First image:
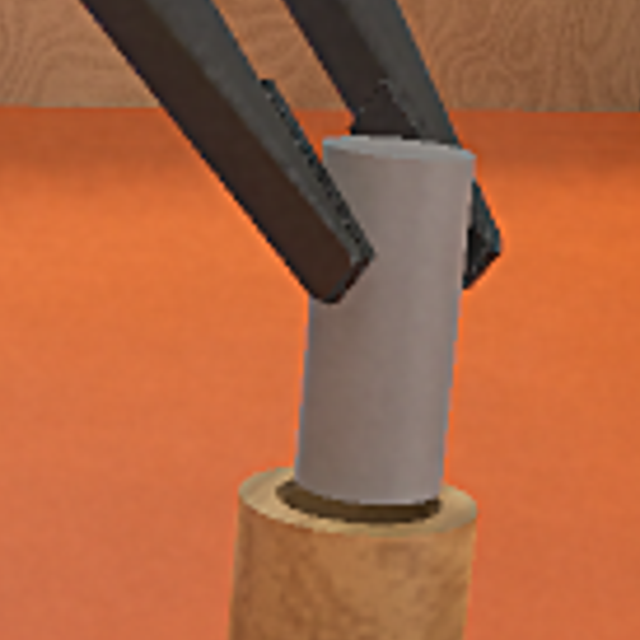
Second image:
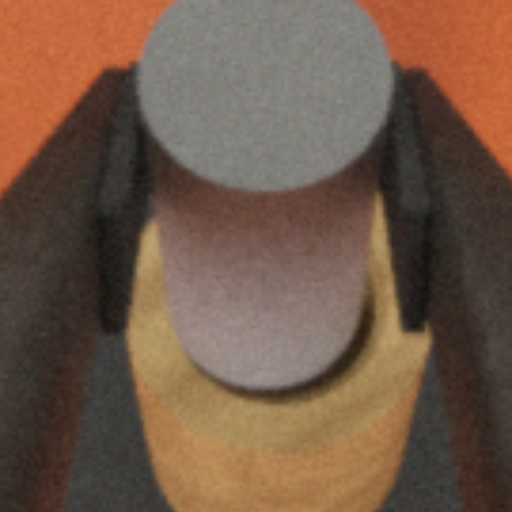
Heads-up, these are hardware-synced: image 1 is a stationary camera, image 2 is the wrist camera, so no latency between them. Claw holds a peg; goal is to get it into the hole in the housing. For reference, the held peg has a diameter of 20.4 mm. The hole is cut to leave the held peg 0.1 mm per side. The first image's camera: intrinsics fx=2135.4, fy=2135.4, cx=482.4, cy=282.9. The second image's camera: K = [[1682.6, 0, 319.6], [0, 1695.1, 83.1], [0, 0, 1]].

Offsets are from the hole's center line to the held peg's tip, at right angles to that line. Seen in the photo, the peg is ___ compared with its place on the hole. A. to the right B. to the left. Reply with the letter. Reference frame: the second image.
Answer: B
